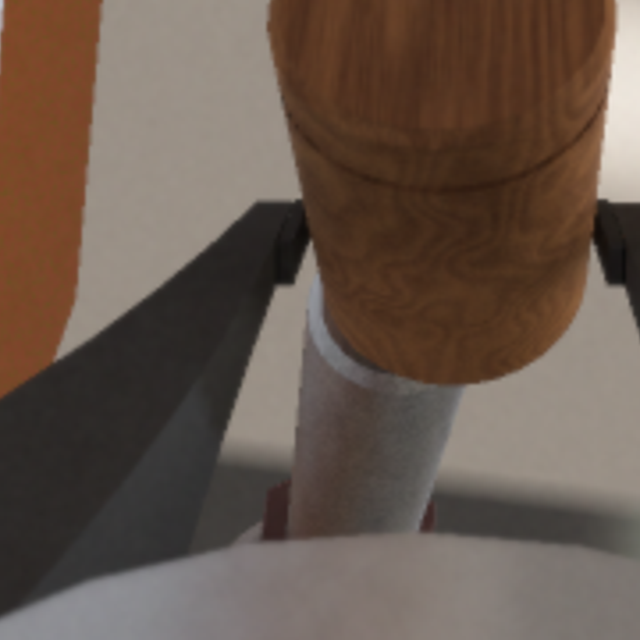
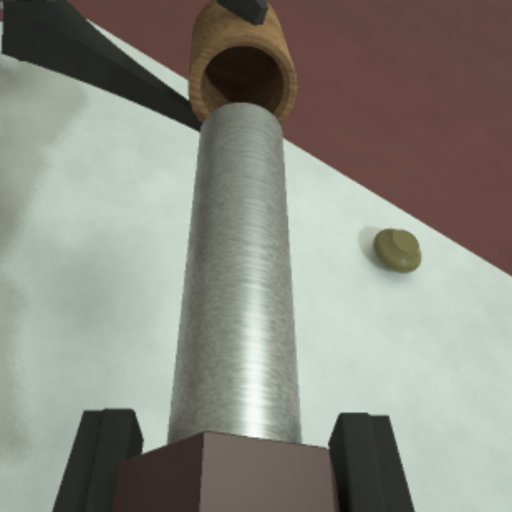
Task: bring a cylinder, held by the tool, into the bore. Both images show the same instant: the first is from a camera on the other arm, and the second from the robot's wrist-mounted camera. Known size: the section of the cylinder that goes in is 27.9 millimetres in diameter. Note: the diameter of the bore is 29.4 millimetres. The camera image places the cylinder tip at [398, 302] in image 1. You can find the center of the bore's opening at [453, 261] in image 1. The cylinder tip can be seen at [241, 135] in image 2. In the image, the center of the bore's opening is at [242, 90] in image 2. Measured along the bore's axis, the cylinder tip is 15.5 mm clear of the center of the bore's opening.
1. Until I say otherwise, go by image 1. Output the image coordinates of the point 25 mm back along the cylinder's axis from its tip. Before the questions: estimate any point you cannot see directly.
[383, 374]
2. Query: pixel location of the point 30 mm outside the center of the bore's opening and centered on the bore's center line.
[458, 357]
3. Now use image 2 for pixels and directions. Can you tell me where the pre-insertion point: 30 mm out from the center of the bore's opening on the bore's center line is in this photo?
[246, 130]
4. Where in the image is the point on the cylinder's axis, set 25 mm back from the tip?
[240, 184]
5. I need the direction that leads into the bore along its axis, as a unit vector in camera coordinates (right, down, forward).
[-0.05, -0.65, 0.76]
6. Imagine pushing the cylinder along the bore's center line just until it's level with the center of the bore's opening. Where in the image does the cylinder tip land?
[239, 115]
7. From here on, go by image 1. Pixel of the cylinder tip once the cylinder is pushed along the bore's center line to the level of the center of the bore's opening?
[391, 249]
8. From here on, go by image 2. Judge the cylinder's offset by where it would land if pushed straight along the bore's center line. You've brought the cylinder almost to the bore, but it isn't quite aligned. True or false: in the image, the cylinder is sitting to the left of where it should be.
True
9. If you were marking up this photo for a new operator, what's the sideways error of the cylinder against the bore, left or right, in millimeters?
Left, 2.0 mm
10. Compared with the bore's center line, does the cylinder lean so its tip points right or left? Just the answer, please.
Right
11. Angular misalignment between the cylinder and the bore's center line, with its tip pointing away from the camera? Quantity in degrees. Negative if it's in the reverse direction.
-8
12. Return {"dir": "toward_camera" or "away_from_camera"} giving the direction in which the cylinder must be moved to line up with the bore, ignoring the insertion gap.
{"dir": "toward_camera"}
